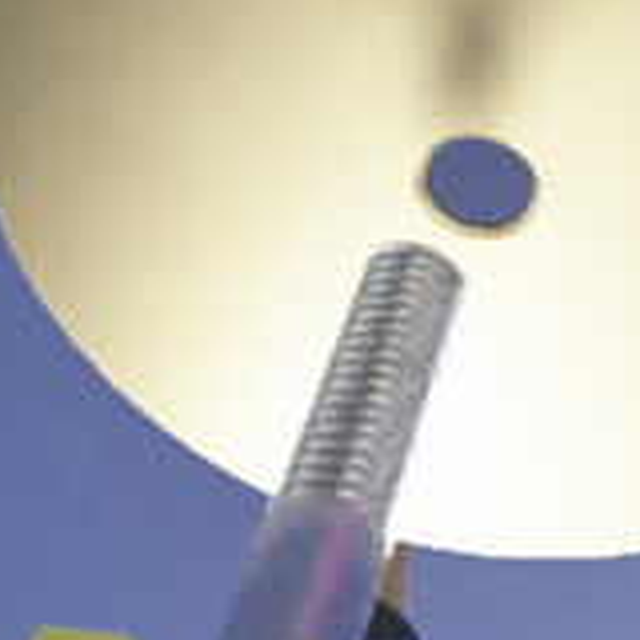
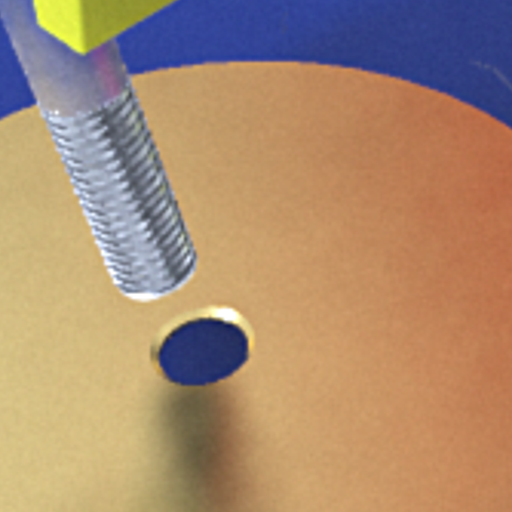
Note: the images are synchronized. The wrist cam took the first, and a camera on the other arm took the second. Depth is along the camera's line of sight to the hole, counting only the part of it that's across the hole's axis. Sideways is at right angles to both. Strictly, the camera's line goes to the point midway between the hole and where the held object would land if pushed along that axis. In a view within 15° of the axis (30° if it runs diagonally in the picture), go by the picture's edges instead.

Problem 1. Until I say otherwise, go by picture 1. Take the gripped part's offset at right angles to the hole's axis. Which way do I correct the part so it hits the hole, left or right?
right

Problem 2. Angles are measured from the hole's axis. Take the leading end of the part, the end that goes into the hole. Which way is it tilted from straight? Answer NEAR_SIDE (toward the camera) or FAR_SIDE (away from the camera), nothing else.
NEAR_SIDE

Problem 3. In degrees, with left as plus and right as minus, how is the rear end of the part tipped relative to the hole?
+3°

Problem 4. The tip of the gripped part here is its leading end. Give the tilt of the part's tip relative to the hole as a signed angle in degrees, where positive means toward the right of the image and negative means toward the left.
+3°

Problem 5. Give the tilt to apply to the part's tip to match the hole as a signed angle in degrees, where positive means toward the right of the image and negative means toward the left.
-3°

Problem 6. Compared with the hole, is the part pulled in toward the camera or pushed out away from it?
Pushed out
